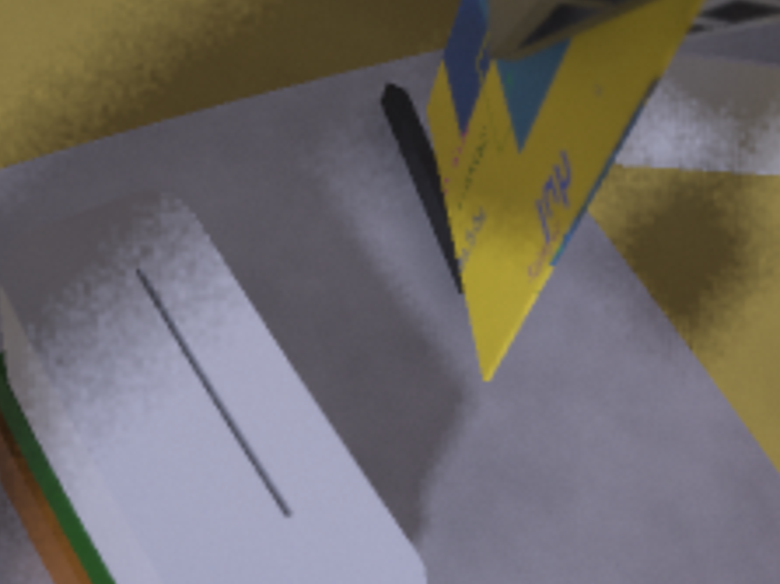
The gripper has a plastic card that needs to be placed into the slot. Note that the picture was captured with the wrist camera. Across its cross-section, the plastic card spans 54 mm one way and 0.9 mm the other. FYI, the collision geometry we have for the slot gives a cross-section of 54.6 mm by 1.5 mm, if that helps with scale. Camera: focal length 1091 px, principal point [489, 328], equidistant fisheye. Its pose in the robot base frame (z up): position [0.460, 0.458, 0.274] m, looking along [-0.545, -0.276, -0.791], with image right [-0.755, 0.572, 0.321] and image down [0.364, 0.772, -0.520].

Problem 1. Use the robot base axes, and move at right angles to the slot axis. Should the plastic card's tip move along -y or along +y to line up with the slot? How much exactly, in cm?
-y, 0.59 cm
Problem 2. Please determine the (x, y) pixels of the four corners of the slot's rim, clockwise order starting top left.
[137, 274], [144, 271], [291, 510], [283, 513]
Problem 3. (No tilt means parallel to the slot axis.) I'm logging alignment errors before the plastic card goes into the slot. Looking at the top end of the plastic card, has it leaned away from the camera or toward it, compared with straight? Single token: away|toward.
toward
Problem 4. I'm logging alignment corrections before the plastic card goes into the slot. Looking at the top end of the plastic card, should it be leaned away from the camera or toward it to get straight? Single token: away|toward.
away
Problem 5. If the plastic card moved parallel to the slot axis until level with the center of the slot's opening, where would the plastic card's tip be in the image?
[407, 330]
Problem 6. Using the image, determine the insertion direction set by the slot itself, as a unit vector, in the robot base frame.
[0.00, 0.00, -1.00]
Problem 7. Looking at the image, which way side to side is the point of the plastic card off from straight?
Right
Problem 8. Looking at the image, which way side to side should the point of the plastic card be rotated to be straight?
Left
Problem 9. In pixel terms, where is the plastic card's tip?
[454, 236]
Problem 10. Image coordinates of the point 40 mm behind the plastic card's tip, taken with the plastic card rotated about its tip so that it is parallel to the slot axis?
[539, 70]
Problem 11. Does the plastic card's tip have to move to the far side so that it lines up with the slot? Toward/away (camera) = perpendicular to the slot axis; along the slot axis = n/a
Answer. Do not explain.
No
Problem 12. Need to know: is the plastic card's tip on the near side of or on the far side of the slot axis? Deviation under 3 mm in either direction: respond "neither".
Far side
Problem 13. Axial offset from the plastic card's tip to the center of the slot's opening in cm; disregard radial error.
3.02 cm
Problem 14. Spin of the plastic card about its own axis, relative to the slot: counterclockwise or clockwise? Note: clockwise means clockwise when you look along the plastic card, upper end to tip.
Clockwise
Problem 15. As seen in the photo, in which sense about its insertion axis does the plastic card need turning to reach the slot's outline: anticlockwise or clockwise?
anticlockwise
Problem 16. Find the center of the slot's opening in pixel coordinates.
[209, 387]
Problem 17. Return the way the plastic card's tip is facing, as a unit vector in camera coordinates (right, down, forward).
[-0.24, 0.47, 0.85]
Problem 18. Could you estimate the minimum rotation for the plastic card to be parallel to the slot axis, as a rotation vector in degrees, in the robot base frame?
[1, -6, 0]
